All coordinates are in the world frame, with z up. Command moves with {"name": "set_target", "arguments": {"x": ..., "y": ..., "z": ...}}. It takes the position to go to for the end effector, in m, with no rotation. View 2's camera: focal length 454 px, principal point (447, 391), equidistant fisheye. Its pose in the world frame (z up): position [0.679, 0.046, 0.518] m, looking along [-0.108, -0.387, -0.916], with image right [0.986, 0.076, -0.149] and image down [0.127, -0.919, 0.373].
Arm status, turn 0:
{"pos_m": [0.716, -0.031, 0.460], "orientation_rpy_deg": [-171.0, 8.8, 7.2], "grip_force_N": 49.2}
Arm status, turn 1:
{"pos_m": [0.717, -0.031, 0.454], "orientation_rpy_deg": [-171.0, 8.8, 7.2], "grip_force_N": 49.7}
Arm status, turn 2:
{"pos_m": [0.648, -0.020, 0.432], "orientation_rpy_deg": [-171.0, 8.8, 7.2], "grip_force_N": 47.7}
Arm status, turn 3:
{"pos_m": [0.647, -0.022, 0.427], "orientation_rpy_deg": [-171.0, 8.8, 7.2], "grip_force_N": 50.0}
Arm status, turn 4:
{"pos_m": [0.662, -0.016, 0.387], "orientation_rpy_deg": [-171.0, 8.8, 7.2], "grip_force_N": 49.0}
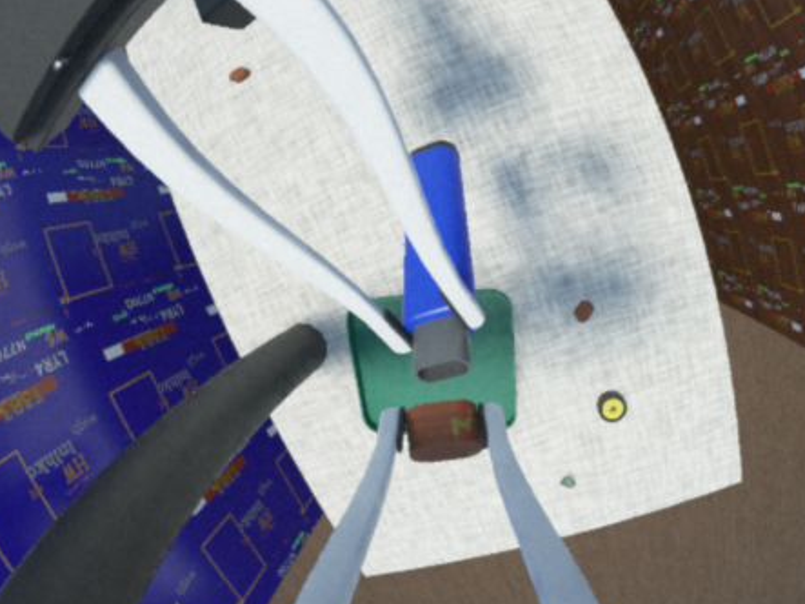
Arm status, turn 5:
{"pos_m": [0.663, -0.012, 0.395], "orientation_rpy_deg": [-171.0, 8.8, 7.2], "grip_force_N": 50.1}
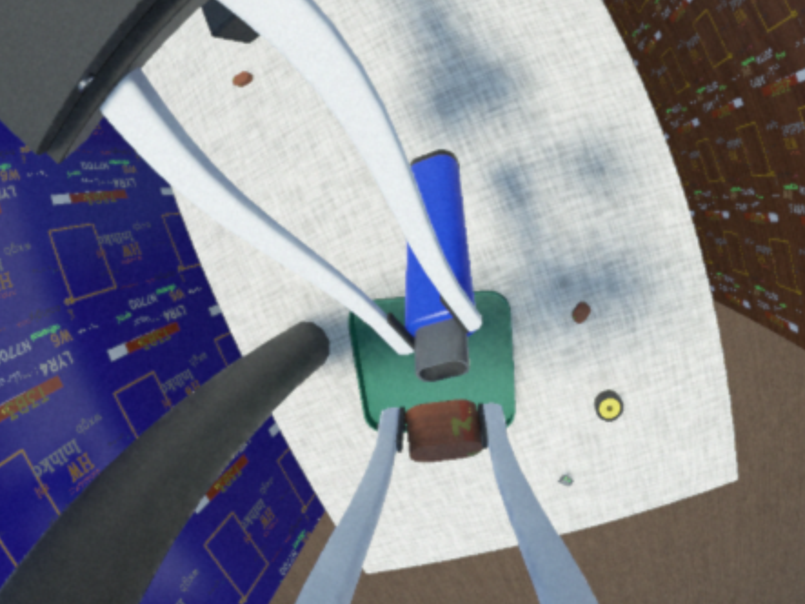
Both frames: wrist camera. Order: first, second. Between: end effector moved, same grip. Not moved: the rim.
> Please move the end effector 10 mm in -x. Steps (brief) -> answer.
Now at [0.663, -0.012, 0.395]
Move by [-0.010, 0.000, 0.000]
x: 0.663 - 0.010 = 0.653
y: -0.012 + 0.000 = -0.012
z: 0.395 + 0.000 = 0.395
Answer: {"name": "set_target", "arguments": {"x": 0.653, "y": -0.012, "z": 0.395}}
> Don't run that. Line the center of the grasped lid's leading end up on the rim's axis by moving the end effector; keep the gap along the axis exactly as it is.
{"name": "set_target", "arguments": {"x": 0.664, "y": -0.014, "z": 0.393}}
